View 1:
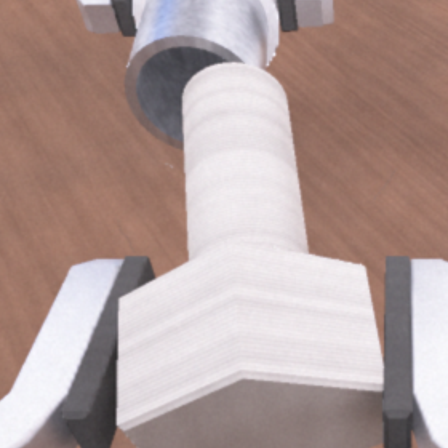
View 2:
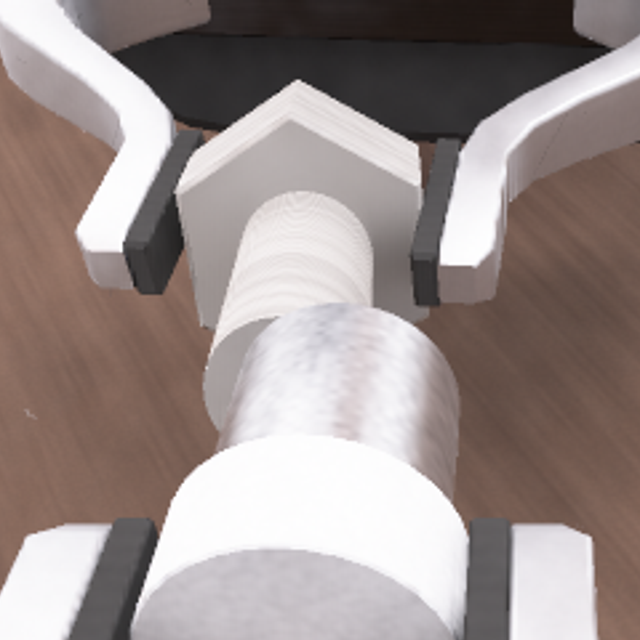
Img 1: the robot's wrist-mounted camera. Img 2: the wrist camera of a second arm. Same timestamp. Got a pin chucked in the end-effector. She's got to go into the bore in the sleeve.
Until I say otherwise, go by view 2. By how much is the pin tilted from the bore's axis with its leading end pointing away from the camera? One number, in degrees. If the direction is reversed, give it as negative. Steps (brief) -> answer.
Leading end at (287, 395)
30 mm back along its center line: (307, 257)
If it were straight, that would be at (334, 211)
The difference has a component of 48.9 px away from the camera
At about 9.81 px/mm, that's 48.9 / 9.81 = 5.0 mm
Its tail end leans asin(5.0 / 30) = 10° that way, so its leading end points toward the camera
Answer: -10
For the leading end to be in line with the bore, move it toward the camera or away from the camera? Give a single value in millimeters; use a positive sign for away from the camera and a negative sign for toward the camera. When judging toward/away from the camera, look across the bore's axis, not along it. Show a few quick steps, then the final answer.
View 2: leading end at (287, 395), bore at (350, 401)
View 1: leading end at (235, 105), bore at (195, 99)
Let g be the gap along the axis, d the offset away from view 2's camera, and s the offset to the right in view 2
s ≈ -4.5 mm
In view 2 it looks -0.5 mm out along the axis: 0.57 g - 0.82 d - 0.04 s = -0.5
In view 1 it looks -0.5 mm out along the axis: 0.57 g + 0.65 d + 0.5 s = -0.5
Solving: g = 1.2 mm, d = 1.7 mm
Answer: -1.7
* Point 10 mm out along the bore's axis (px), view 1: (186, 151)
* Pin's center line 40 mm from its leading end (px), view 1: (263, 405)
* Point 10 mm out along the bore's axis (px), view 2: (363, 330)
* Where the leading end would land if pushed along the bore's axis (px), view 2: (285, 404)
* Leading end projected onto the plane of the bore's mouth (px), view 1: (236, 99)
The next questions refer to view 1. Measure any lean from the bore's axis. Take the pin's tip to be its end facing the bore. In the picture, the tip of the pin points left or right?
left
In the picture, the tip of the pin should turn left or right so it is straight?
right
